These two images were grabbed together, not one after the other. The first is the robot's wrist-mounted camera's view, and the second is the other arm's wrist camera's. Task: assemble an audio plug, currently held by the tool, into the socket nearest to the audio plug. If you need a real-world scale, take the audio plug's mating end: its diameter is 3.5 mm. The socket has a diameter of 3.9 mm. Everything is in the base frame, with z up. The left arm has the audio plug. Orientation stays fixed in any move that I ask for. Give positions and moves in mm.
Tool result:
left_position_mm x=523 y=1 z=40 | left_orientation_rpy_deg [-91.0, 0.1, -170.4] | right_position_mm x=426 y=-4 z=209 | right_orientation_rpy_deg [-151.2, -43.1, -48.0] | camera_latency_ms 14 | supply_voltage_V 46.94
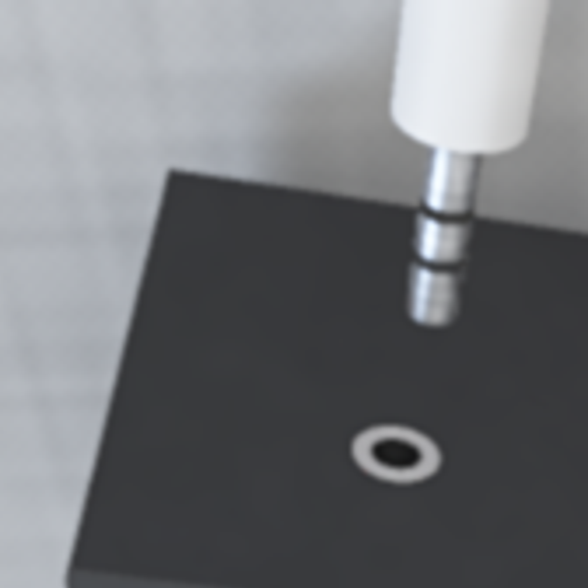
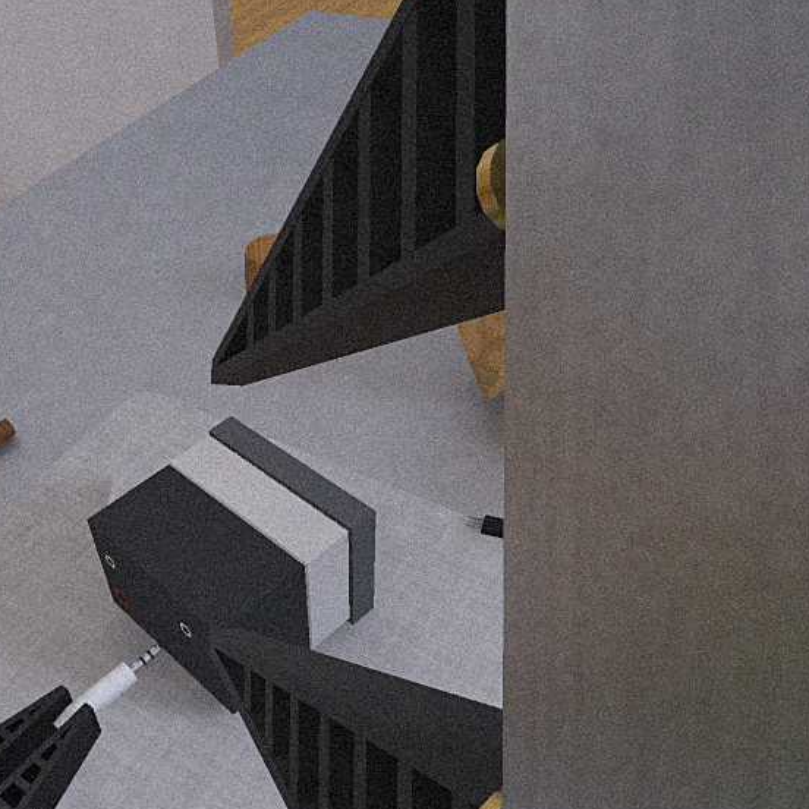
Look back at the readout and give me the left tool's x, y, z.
x=523 y=1 z=40

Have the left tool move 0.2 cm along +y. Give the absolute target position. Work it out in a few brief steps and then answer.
Now at x=523 y=1 z=40
Move by x=0 y=2 z=0
x: 523 + 0 = 523
y: 1 + 2 = 3
z: 40 + 0 = 40
Answer: x=523 y=3 z=40
